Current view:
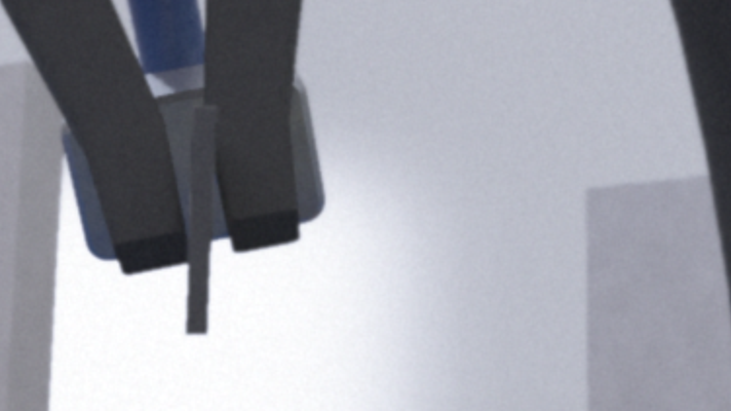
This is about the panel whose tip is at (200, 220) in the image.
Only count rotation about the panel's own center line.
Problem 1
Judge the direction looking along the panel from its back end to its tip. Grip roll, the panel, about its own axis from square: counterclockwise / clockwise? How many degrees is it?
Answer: Counterclockwise, 13 degrees
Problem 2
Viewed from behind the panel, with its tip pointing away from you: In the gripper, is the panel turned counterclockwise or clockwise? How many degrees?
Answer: Counterclockwise, 13 degrees
